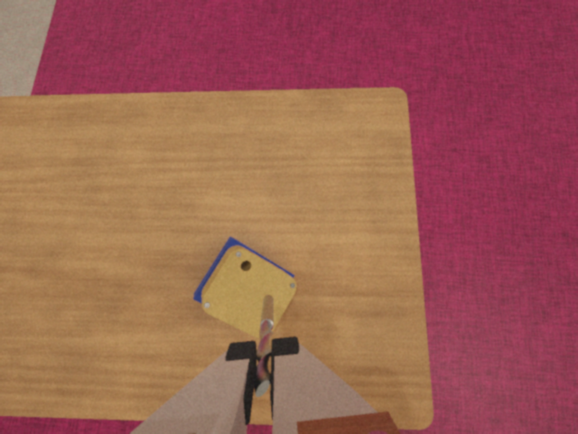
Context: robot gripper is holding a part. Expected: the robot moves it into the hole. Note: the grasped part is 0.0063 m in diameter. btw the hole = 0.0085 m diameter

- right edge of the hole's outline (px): (251, 265)
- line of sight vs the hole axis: 15°
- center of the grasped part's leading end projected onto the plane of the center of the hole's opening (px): (251, 277)
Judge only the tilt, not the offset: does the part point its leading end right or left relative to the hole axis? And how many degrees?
right, 15°
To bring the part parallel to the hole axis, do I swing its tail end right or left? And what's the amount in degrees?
right, 15°
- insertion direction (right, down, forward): [-0.31, -0.03, 0.95]
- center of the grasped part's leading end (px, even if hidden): (268, 299)
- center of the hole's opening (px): (246, 265)
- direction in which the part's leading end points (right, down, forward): [-0.05, -0.05, 1.00]
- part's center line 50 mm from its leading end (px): (265, 342)
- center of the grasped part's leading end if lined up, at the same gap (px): (261, 284)
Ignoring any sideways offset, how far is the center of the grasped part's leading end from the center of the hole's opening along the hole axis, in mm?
Hard to tell at this size: probably 42 to 65 mm. A closer look would settle it.
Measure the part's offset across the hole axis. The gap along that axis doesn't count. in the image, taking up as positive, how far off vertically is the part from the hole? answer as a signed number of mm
-9.3 mm
